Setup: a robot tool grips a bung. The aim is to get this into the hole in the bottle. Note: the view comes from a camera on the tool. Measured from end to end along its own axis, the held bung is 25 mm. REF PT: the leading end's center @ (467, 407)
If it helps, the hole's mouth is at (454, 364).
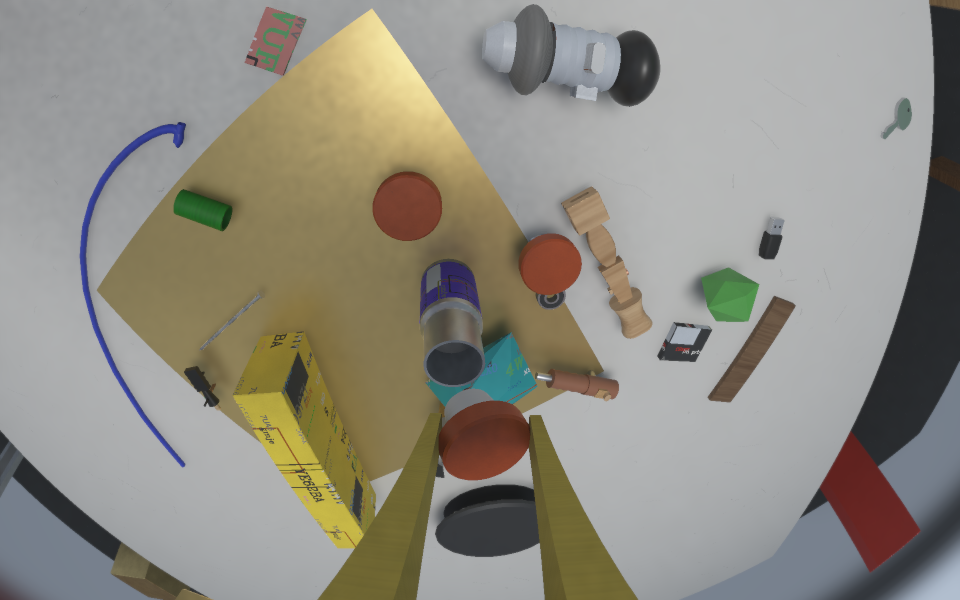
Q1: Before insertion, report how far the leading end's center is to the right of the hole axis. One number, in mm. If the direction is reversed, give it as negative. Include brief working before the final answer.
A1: Leading end at (467, 407), hole at (454, 364)
Gap along the axis ≈ 27.7 mm
Pushed straight in, it lands at (463, 364)
Its miss has a component of 8.6 px to the right
Scale that way ≈ 2.18 px/mm
Offset = 8.6 / 2.18 = 3.9 mm
So: 3.9
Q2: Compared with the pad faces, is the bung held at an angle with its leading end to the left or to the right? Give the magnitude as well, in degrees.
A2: 21° left
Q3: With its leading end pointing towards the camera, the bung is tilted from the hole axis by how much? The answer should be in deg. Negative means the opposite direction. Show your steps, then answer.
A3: If it were straight, the bung would be seen about 47° from end-on
It's seen about 45° from end-on
Its back end leans 47 - 45 = 2° nearer to the camera, so its leading end points further from the camera
So: -2
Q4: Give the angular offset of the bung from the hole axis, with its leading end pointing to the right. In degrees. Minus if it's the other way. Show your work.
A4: Leading end at (467, 407)
20 mm back along its center line: (484, 441)
If it were straight, that would be at (472, 445)
The difference has a component of 12.5 px to the right
At about 2.66 px/mm, that's 12.5 / 2.66 = 4.7 mm
Its back end leans asin(4.7 / 20) = 14° that way, so its leading end points to the left
So: -14
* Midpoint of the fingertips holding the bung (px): (485, 426)
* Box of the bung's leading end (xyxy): [444, 388, 490, 425]
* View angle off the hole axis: 41°
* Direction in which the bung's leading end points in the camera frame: [-0.33, -0.44, 0.83]
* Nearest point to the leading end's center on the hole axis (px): (458, 408)
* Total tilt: 14°
